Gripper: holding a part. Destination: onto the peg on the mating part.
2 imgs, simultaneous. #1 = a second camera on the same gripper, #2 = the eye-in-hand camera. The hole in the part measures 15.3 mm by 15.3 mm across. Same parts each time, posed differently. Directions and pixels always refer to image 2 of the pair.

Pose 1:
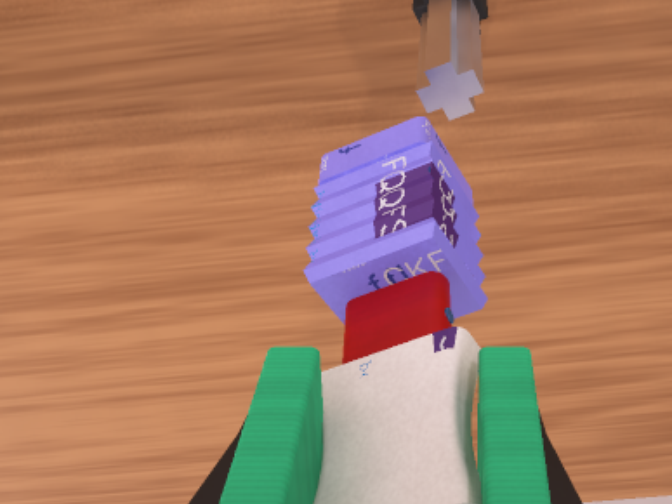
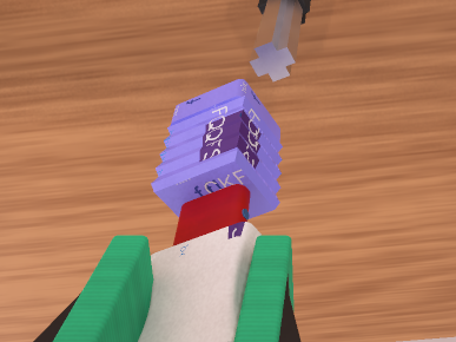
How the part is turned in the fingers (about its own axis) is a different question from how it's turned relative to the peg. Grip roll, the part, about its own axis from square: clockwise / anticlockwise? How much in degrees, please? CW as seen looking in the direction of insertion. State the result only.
anticlockwise, 25 degrees
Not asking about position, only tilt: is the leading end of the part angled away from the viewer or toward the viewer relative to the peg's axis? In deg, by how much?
toward, 5 degrees
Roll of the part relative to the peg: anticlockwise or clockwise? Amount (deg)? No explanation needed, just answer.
anticlockwise, 2 degrees
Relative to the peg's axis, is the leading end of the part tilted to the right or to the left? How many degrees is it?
left, 4 degrees
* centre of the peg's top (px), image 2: [272, 62]
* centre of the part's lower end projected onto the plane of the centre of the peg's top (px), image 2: [242, 73]

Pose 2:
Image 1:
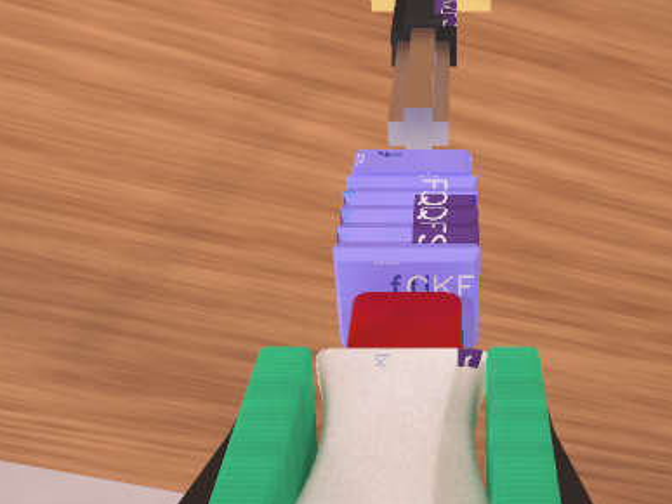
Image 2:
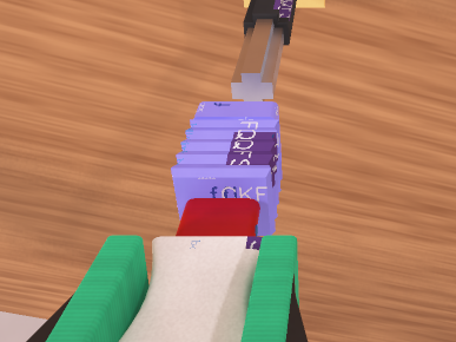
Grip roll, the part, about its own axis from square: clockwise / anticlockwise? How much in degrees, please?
0 degrees
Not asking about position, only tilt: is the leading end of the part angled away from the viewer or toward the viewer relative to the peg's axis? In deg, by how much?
0 degrees
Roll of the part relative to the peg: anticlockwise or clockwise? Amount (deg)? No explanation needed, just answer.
0 degrees
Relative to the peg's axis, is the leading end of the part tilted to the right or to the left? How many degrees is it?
0 degrees
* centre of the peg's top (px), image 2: [252, 90]
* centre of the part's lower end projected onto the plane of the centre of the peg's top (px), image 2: [252, 90]

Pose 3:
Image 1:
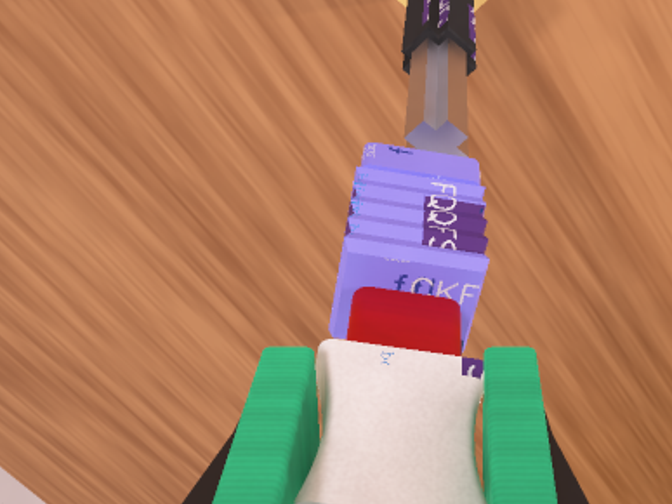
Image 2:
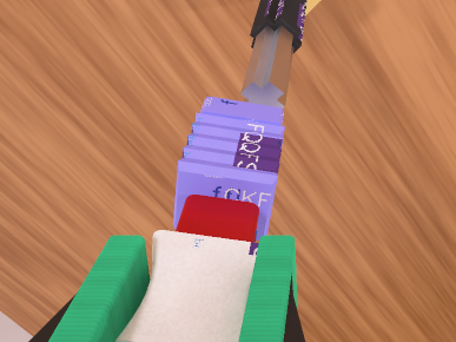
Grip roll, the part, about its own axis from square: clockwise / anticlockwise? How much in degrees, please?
clockwise, 11 degrees
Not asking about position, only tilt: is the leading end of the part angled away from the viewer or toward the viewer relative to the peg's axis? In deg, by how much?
0 degrees
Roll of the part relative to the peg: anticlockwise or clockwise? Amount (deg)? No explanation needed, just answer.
anticlockwise, 33 degrees
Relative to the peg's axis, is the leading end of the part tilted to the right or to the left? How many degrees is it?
0 degrees
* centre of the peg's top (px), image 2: [262, 100]
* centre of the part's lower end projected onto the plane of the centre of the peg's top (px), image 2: [249, 98]

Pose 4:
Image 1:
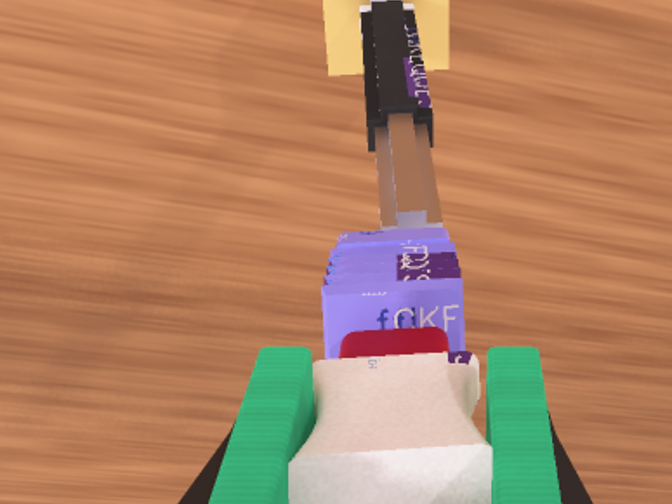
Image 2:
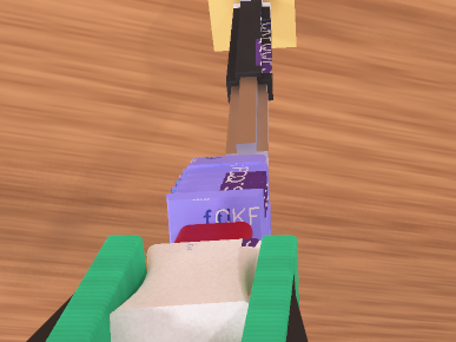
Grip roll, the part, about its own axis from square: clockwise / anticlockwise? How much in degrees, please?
anticlockwise, 2 degrees
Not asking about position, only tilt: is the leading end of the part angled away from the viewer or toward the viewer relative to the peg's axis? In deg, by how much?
away, 22 degrees
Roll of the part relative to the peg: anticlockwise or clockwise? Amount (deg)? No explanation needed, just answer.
0 degrees
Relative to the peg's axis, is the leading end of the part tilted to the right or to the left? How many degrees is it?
right, 5 degrees
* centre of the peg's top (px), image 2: [247, 160]
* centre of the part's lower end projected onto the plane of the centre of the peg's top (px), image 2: [233, 161]

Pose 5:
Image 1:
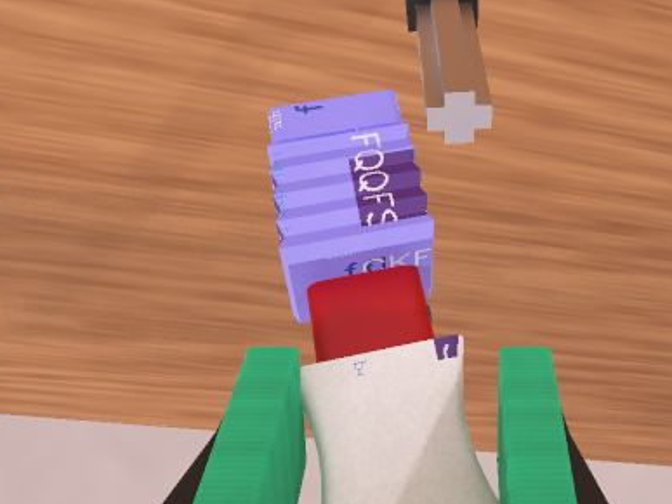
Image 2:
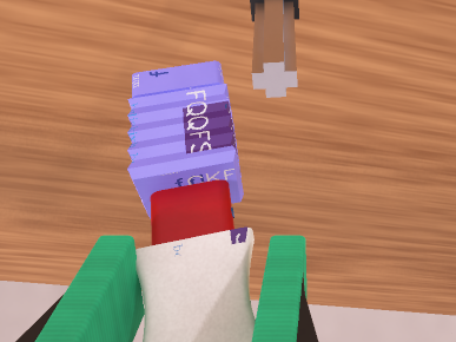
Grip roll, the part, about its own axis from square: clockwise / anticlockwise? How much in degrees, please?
clockwise, 2 degrees
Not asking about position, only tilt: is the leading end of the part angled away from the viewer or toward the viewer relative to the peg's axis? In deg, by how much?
toward, 10 degrees
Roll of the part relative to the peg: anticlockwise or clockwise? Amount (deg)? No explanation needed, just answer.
0 degrees
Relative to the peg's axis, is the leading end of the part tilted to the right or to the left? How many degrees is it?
left, 10 degrees
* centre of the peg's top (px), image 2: [274, 80]
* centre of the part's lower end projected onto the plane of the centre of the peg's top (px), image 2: [189, 61]
